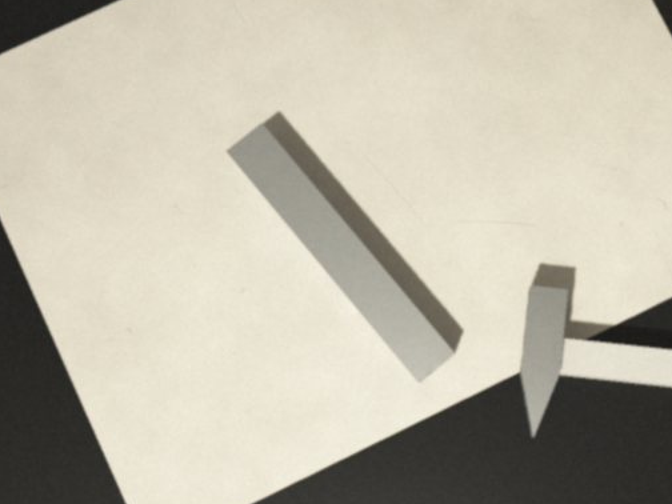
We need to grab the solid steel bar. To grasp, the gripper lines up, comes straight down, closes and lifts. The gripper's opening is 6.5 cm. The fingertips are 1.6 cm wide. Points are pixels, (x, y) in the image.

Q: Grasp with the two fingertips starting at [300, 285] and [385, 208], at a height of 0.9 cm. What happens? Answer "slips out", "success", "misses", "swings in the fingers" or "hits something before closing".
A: success
